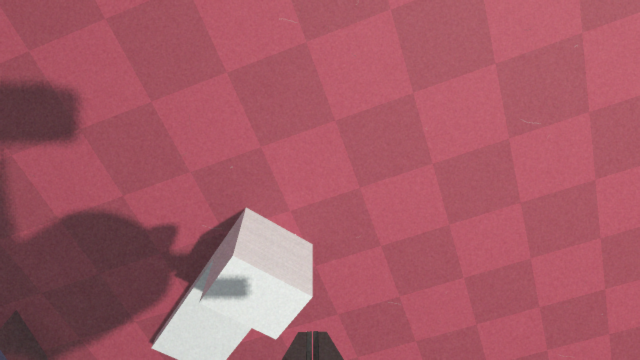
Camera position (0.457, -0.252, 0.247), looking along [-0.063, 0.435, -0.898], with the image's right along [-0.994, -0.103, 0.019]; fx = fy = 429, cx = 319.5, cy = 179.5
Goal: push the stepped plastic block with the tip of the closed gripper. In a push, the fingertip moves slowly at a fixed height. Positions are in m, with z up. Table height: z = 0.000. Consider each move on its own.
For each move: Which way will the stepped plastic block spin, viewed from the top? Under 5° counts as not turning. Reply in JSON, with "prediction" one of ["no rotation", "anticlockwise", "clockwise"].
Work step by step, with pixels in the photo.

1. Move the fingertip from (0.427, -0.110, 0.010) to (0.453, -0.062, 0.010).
Center of mass: (244, 287)
Path: (337, 218) to (291, 275)
Looking along the push, its line passes 0.025 m left of the center of mass.
Pushing on the left turns it clockwise.
Answer: {"prediction": "clockwise"}

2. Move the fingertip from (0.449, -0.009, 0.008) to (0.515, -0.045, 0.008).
Center of mass: (244, 287)
Path: (290, 331) to (200, 287)
Looking along the push, its line passes 0.026 m left of the center of mass.
Pushing on the left turns it clockwise.
Answer: {"prediction": "clockwise"}

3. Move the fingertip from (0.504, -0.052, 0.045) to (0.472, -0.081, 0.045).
Center of mass: (244, 287)
Path: (204, 318) to (259, 286)
Looking along the push, its line passes 0.010 m left of the center of mass.
Pushing on the left turns it clockwise.
Answer: {"prediction": "clockwise"}
